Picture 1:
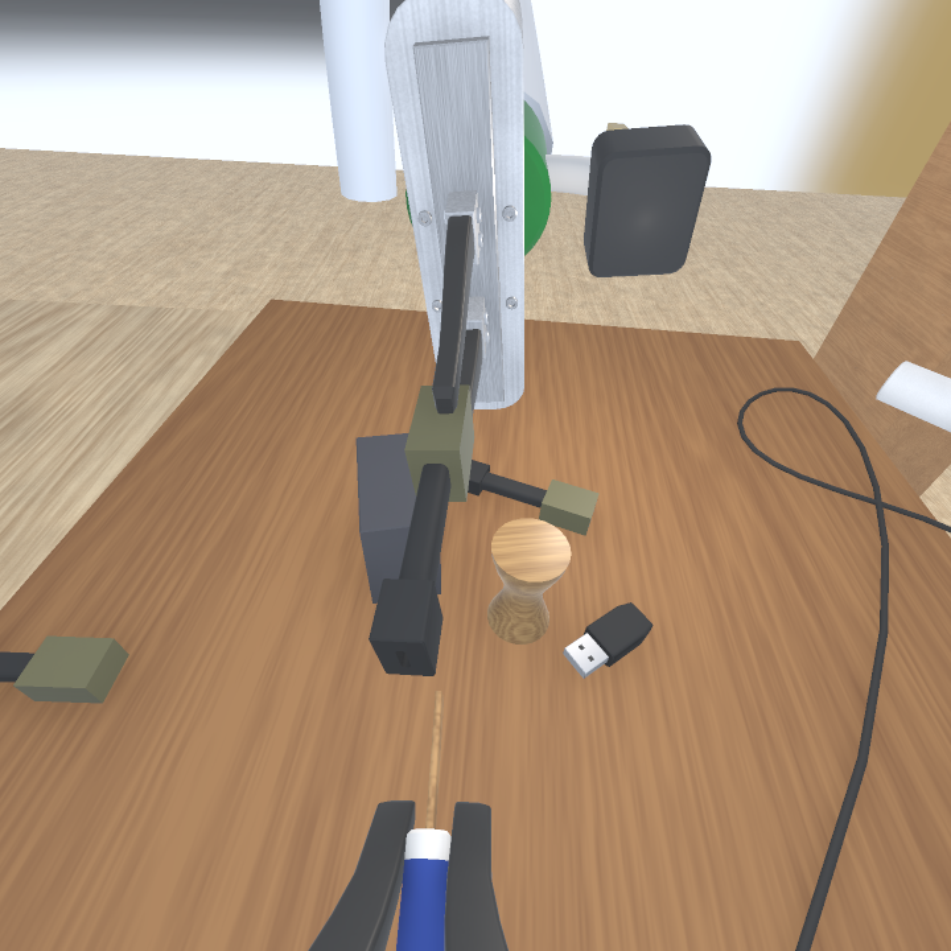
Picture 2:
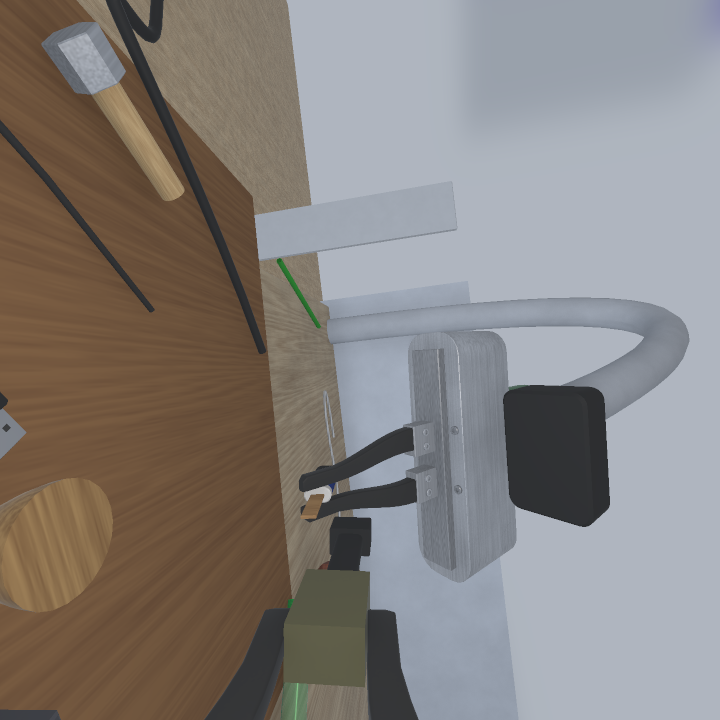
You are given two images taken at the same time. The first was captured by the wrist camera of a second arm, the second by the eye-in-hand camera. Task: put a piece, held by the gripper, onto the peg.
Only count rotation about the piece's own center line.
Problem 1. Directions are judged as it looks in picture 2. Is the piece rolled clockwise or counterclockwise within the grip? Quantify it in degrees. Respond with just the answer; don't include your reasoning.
0°
